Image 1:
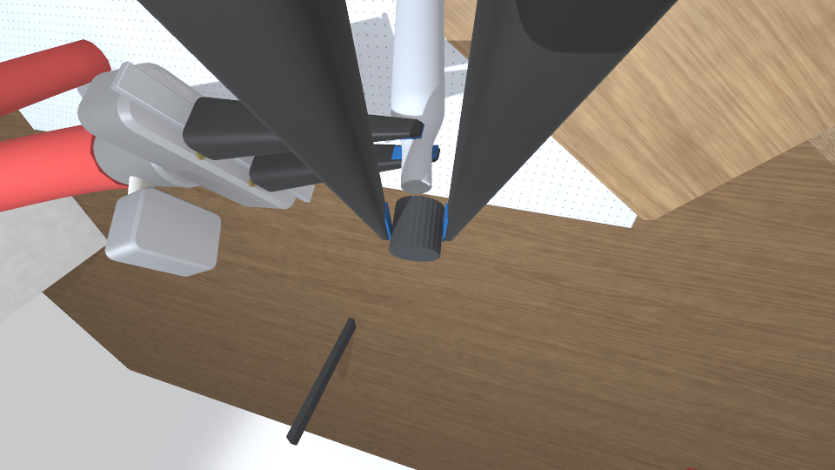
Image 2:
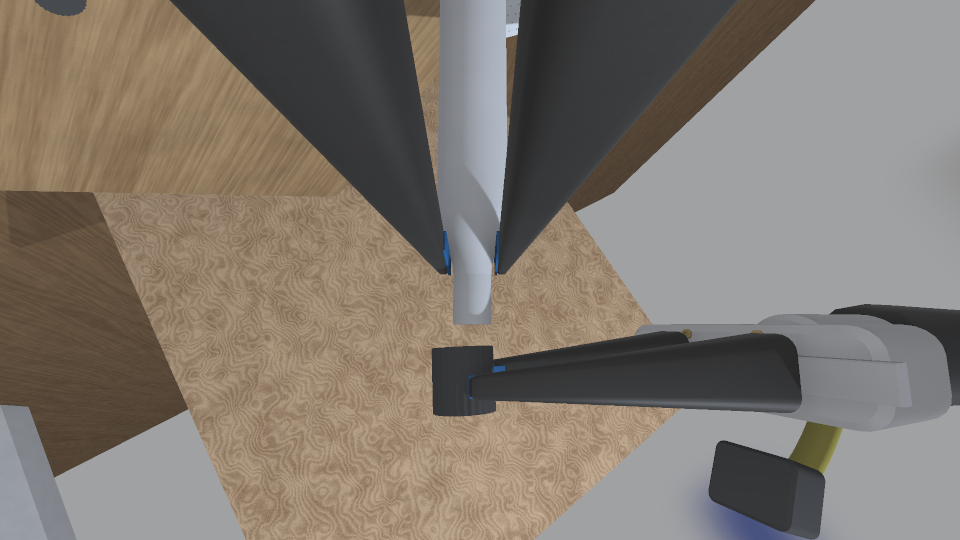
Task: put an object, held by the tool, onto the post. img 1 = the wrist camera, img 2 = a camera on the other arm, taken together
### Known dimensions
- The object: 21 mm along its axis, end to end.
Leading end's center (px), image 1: (420, 206)
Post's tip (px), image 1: (416, 187)
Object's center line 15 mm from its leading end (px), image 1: (415, 240)
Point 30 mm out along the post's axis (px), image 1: (414, 257)
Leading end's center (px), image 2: (462, 347)
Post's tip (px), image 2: (472, 324)
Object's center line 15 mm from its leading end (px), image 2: (463, 393)
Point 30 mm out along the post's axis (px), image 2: (471, 417)
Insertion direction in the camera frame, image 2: [0.00, -0.99, 0.13]
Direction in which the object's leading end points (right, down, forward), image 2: [-0.05, -0.98, 0.21]
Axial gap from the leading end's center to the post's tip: 7.5 mm
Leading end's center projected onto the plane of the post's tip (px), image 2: (462, 324)
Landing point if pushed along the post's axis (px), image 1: (420, 190)
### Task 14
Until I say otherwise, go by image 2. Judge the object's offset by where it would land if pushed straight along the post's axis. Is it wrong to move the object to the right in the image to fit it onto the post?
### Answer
No
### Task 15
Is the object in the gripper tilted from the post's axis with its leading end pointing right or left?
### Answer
Left
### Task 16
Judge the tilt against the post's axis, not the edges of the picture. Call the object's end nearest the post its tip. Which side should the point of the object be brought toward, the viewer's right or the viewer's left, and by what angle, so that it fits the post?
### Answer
The viewer's right, 2.5°
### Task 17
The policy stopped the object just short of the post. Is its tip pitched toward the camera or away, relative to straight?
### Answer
Its tip is pitched away from the camera.
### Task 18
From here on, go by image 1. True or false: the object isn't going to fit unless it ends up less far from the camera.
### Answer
True
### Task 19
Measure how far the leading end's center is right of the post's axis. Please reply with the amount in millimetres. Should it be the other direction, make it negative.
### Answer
1.8
